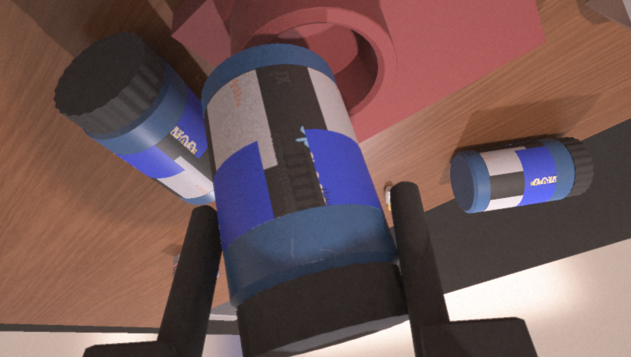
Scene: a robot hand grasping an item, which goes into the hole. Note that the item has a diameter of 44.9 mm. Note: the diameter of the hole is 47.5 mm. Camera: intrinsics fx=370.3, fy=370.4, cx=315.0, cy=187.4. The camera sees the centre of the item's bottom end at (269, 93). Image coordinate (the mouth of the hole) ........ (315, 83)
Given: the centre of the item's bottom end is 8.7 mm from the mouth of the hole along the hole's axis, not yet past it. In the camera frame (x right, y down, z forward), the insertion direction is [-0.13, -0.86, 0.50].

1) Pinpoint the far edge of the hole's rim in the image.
(318, 124)

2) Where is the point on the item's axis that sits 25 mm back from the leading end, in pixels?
(284, 153)

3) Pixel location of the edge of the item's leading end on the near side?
(258, 46)

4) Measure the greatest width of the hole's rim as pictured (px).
130

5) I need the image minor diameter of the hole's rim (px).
96

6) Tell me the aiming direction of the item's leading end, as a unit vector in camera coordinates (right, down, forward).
[-0.25, -0.86, 0.44]

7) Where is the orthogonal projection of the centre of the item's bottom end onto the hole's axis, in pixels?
(319, 101)

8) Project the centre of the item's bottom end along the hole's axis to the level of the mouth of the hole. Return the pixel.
(267, 75)

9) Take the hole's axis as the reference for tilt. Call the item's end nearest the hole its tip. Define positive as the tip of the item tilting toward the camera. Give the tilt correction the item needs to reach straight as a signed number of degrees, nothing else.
-3

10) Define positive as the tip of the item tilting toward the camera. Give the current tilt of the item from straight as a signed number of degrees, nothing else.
3

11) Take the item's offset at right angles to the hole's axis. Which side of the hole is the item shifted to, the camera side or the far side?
The camera side, 7 mm.

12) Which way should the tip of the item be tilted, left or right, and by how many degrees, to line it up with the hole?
Right, 6 degrees

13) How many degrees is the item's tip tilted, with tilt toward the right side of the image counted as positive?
-6°

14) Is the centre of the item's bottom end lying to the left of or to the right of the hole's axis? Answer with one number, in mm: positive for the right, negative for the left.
-17

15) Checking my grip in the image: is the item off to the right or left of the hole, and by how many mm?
Left, 17 mm
